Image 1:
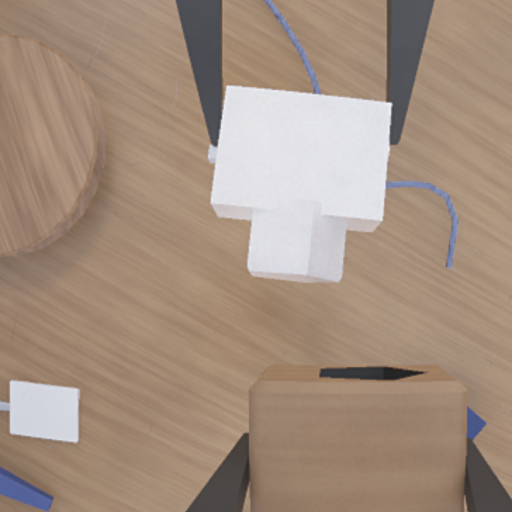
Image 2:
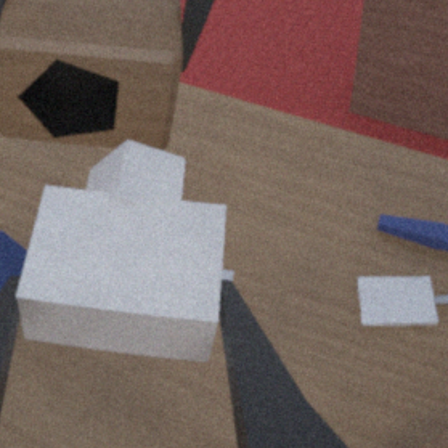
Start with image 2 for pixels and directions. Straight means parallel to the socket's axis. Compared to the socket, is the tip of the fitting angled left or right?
Right.
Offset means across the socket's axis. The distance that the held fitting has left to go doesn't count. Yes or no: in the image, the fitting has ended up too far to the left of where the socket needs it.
No
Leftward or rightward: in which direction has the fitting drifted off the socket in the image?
Rightward
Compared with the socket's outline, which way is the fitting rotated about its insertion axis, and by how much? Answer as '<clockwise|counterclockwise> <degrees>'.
counterclockwise 4
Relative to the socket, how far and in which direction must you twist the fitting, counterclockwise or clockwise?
Twist it 4° clockwise.
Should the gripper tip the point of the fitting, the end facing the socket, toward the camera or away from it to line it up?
Away from it
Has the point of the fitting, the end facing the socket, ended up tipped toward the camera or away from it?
Toward the camera
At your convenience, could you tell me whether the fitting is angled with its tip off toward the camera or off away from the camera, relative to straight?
Toward
